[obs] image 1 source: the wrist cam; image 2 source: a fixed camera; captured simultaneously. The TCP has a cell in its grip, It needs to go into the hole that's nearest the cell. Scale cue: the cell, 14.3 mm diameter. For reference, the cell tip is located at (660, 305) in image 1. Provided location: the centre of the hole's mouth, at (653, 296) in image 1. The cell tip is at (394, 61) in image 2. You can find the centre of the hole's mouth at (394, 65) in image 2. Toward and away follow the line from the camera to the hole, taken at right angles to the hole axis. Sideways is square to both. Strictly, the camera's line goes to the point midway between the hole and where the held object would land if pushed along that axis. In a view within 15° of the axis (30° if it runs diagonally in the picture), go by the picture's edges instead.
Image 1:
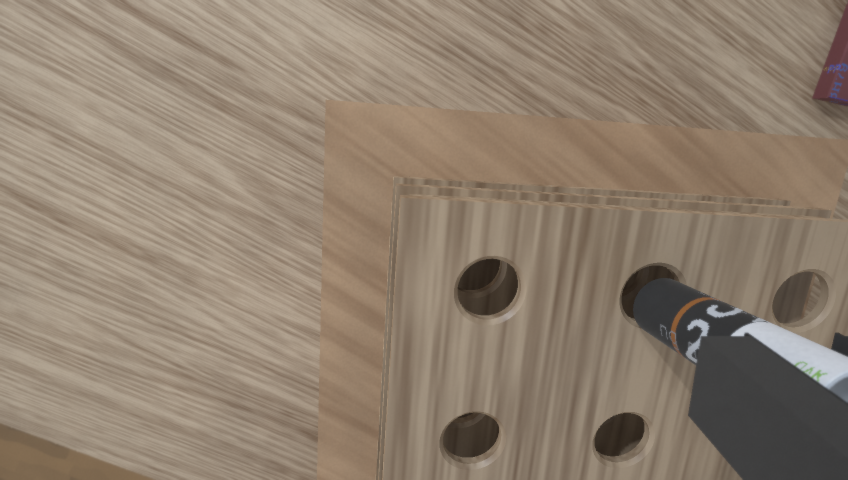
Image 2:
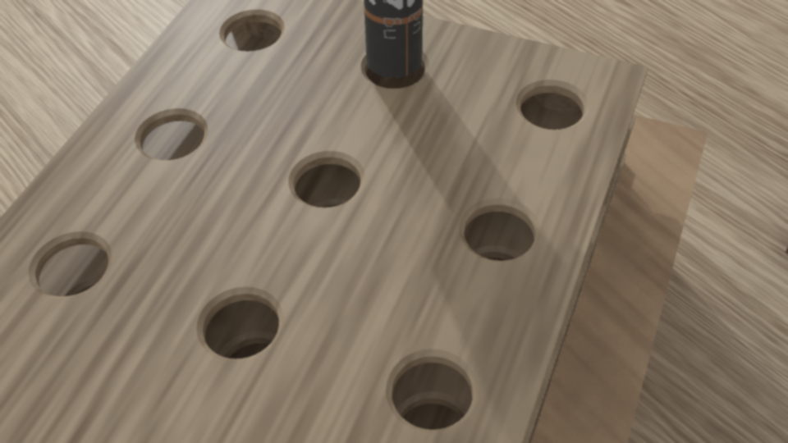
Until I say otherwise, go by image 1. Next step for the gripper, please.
Swing the cell's back end 4° down in the image and 2° farther from the camera, pivoting on its leading end. Move the cell 1.0 mm up in the image and 1.1 mm closer to the camera. Then push it straight in.
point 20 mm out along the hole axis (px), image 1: (705, 331)
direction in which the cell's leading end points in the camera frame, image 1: [-0.10, -0.19, 0.98]
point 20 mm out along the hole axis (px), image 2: (392, 1)
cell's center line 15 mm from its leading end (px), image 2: (393, 10)
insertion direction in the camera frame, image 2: [0.03, 0.63, 0.78]
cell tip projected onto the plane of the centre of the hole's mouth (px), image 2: (394, 69)
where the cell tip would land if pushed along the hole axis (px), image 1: (654, 301)
